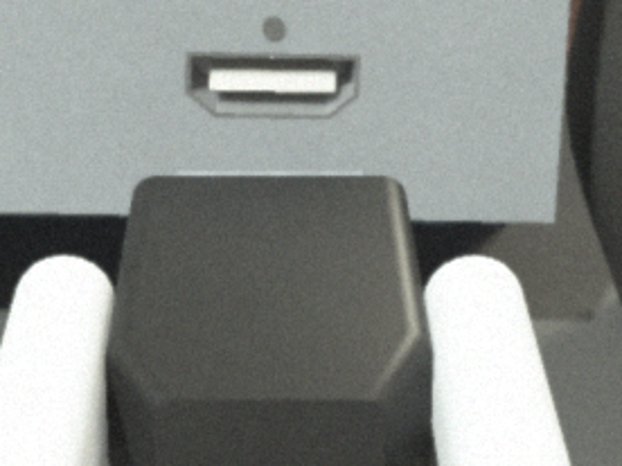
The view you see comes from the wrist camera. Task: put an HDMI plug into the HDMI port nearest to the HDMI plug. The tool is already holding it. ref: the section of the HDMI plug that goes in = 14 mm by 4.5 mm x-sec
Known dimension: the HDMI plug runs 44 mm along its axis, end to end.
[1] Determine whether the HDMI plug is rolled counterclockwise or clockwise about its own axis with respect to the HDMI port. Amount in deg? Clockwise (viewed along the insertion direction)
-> counterclockwise, 1°
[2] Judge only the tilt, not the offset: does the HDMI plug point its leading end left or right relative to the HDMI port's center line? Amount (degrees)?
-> 0°
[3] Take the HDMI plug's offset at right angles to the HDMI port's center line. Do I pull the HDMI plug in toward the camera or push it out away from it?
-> Push it out away from the camera, 1 mm.
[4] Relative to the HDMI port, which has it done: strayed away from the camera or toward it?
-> toward
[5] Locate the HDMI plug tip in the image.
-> (269, 197)
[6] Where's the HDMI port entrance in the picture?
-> (272, 85)
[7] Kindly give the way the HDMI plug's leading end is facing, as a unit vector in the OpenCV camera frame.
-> [0.00, -0.36, 0.93]
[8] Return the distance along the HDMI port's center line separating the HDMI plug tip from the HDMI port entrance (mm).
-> 32 mm
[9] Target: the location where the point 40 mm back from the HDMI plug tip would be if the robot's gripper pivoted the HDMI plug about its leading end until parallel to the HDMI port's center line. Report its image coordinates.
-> (269, 425)
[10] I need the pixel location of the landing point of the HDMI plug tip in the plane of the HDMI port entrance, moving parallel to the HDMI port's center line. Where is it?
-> (269, 74)
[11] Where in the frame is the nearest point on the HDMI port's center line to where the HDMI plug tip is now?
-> (272, 210)
